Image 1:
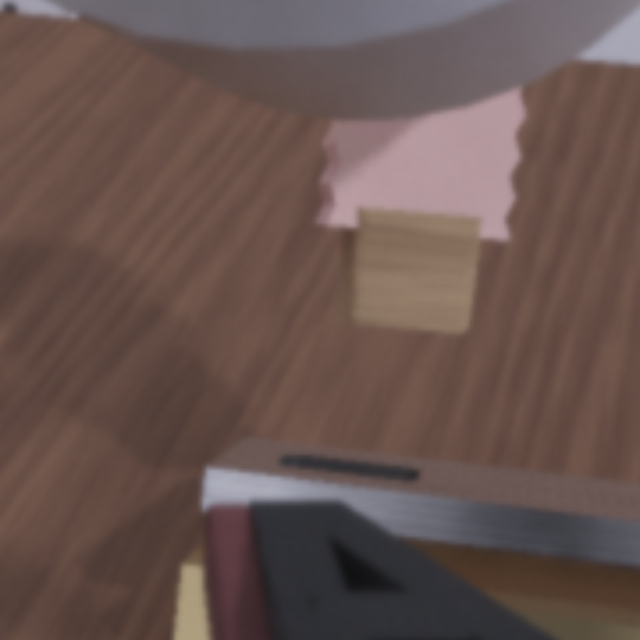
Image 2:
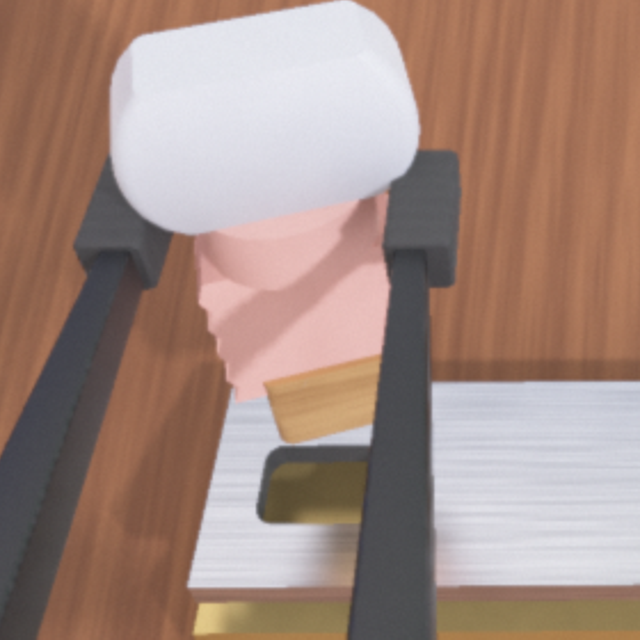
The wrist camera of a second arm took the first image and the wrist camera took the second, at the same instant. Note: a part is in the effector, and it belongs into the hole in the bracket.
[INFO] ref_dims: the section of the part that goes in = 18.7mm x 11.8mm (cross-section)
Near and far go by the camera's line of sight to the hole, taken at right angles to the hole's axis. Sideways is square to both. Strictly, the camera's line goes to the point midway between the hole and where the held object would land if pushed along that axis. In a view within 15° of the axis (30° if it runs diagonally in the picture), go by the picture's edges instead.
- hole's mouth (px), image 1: (348, 467)
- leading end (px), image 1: (400, 325)
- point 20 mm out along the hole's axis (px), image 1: (363, 336)
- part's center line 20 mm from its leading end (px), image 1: (415, 192)
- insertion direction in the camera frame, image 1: [-0.08, 0.99, 0.14]
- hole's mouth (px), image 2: (322, 483)
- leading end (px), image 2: (337, 401)
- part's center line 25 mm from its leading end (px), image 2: (314, 308)
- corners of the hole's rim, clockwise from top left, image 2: (267, 445), (388, 444), (379, 523), (252, 524)
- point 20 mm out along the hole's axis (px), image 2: (304, 423)
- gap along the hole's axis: 22.0 mm
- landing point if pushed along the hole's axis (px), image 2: (353, 468)
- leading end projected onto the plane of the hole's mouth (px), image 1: (384, 468)
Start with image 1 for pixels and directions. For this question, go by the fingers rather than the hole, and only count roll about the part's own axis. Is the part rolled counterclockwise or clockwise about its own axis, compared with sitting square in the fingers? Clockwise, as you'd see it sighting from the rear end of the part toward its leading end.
counterclockwise
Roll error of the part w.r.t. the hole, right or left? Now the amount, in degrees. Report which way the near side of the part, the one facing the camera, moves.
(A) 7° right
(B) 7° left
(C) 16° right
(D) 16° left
C
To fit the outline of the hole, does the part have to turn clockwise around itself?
yes
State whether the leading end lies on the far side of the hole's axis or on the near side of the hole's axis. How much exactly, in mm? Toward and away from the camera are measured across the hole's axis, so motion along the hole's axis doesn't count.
far side, 2.3 mm
